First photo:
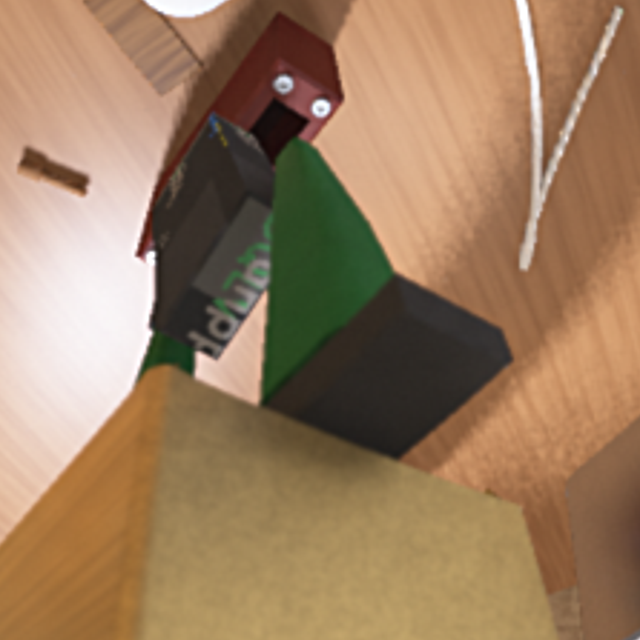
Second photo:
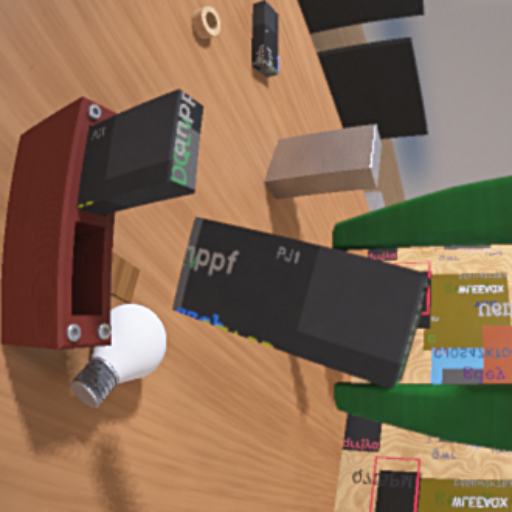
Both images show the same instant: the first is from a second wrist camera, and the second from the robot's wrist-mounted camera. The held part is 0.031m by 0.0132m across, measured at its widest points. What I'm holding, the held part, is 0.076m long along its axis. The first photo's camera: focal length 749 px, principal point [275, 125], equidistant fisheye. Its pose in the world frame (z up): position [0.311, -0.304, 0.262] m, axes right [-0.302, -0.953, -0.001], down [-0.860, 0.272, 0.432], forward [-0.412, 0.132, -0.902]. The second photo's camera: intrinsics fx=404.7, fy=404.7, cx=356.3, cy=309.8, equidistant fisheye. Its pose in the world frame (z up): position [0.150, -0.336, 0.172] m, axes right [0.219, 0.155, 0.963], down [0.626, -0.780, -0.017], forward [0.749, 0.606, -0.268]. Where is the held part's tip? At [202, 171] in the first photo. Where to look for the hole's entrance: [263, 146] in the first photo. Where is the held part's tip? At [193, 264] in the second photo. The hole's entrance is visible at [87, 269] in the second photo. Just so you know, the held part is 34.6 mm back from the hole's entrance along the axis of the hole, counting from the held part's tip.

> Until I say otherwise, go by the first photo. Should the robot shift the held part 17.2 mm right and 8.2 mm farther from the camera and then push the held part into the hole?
No. Swing the held part's back end 8° left and 15° farther from the camera, pivoting on its tip. Then make that move, and push it straight in.
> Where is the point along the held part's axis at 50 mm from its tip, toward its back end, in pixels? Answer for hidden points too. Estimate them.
[218, 232]
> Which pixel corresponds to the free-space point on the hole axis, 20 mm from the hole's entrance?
[262, 177]
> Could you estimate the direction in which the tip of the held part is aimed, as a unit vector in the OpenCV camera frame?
[-0.16, -0.20, 0.97]
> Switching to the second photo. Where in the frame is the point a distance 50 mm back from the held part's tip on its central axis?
[327, 305]
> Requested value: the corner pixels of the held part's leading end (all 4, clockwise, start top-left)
[194, 219], [214, 225], [193, 307], [172, 306]
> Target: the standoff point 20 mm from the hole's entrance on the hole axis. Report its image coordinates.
[123, 264]
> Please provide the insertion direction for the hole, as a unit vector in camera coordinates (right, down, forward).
[-0.96, 0.02, 0.27]
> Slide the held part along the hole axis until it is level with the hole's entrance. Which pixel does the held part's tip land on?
[125, 271]
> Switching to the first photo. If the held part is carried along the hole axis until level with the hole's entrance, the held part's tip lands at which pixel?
[212, 117]
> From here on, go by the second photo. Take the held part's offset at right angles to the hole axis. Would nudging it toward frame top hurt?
No
